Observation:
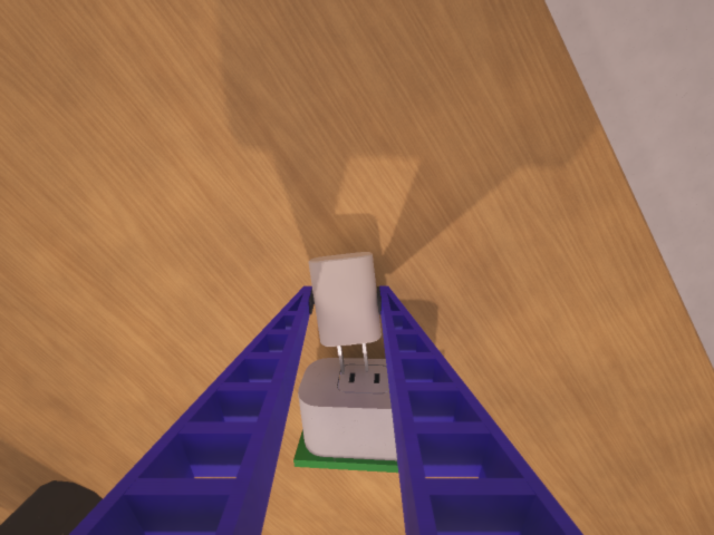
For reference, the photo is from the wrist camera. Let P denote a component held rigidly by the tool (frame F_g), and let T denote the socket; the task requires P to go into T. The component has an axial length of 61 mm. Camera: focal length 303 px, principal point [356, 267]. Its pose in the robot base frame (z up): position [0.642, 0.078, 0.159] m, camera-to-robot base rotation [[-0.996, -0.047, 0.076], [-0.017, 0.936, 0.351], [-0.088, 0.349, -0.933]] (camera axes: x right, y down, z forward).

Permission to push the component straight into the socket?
Not yet. Tilt the component's back end 4 degrees right and 10 degrees toward the camera, pivoting on its leading end. Turn it 5 degrees clockwise, as seen from its back end. Move the component 4.7 mm right and 5.1 mm toward the camera. Then slide it straight in.
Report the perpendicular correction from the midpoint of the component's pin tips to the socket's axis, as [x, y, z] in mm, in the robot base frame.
[-5.2, -0.3, 4.6]
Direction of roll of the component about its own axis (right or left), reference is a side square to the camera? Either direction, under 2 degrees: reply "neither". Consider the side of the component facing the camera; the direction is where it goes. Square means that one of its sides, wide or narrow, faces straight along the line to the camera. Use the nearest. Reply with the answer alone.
Left
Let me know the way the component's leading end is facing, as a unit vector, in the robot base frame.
[-0.15, 0.98, 0.16]
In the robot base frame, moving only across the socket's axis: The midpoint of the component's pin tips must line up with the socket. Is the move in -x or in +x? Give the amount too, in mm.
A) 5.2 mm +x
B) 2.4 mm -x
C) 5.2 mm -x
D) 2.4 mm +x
C
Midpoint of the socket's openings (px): [364, 377]
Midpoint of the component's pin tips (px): [355, 369]
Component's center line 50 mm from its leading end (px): [343, 278]
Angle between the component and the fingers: 104 degrees
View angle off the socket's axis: 50 degrees
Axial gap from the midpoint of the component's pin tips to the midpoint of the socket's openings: 1.1 mm
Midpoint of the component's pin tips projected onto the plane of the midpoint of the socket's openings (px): [355, 371]
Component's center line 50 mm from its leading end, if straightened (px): [350, 282]
